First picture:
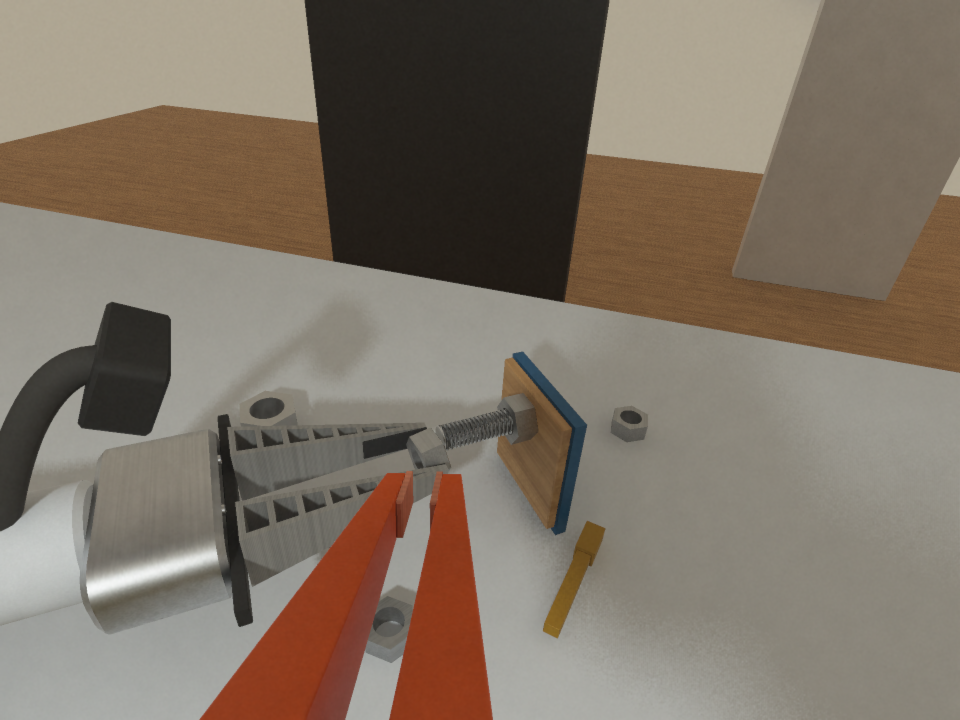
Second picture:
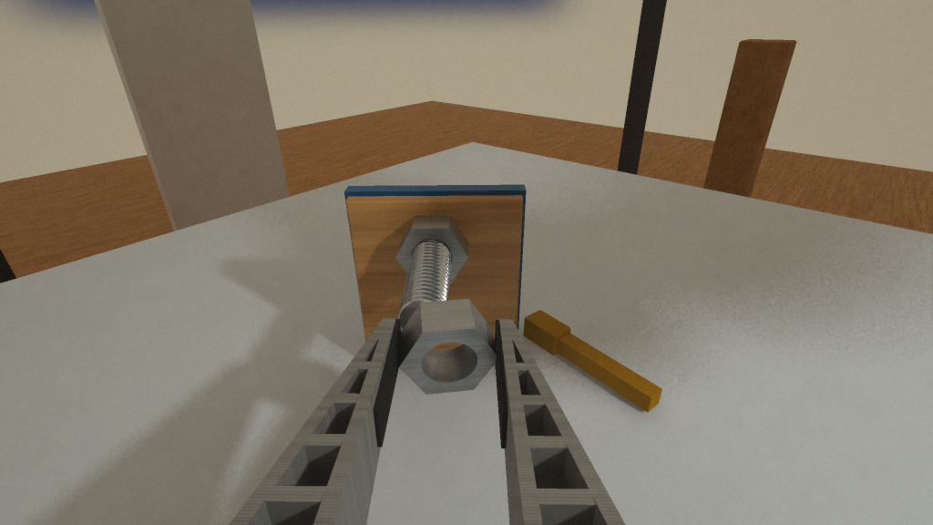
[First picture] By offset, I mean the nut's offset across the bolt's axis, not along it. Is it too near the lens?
Yes
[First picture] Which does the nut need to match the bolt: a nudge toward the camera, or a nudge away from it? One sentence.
It needs a nudge away from the camera.
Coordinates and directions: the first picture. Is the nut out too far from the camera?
No
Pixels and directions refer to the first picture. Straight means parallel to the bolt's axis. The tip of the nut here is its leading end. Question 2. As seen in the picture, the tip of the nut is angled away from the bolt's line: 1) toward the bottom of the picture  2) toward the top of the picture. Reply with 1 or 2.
2
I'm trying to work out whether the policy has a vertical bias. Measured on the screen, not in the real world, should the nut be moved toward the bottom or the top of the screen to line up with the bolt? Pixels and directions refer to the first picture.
Top
